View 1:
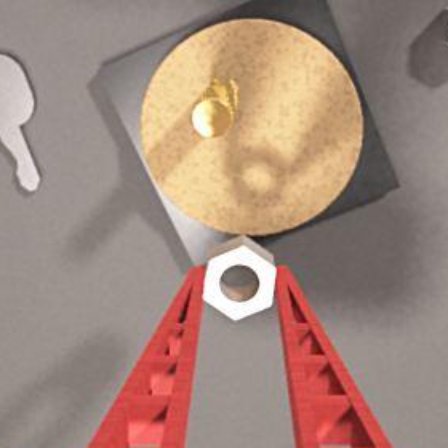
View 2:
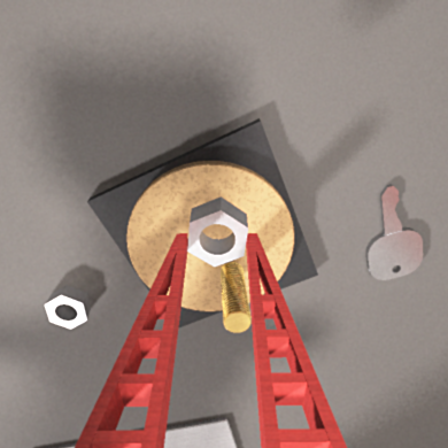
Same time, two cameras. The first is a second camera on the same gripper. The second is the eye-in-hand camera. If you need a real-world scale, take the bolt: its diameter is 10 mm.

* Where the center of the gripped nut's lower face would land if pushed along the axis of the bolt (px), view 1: x=239, y=267
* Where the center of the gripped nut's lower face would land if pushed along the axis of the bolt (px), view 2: x=217, y=223
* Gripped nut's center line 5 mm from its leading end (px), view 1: x=239, y=277

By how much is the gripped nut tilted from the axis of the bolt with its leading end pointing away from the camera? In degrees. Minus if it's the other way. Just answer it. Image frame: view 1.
5

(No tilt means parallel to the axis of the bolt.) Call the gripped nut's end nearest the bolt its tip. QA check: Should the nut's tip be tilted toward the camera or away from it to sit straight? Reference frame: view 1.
The tip should be tilted 5° toward the camera.

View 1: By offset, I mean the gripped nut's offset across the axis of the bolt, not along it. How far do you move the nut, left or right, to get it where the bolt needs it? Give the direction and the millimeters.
13.2 mm left
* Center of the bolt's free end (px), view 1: x=212, y=118
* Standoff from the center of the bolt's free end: 0.8 mm
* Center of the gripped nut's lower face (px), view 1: x=239, y=268

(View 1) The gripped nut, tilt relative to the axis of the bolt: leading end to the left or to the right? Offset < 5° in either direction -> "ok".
ok

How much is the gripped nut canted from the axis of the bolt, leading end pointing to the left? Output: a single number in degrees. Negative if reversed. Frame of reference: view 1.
2

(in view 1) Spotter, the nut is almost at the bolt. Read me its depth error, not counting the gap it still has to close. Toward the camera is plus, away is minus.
-37.0 mm
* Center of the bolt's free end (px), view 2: x=237, y=322
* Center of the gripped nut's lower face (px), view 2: x=217, y=224
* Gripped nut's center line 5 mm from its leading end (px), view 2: x=217, y=233

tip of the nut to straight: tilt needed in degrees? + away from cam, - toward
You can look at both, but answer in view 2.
+4°

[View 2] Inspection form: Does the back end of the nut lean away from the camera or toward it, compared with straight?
The back end leans 4° away from the camera.
